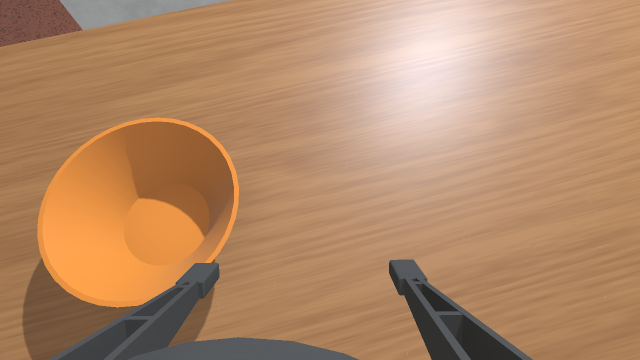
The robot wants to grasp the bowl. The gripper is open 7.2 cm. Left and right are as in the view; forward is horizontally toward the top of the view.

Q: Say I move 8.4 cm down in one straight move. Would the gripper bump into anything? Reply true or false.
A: false

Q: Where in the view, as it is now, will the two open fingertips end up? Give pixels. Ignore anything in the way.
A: [255, 293] and [369, 291]

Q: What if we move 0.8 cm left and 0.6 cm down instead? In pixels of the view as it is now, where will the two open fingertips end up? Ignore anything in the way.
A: [205, 272] and [369, 270]

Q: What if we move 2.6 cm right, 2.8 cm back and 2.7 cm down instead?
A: [284, 342] and [442, 340]

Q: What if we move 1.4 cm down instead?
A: [227, 275] and [384, 273]

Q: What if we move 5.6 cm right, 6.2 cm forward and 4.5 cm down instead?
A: [343, 178] and [464, 175]
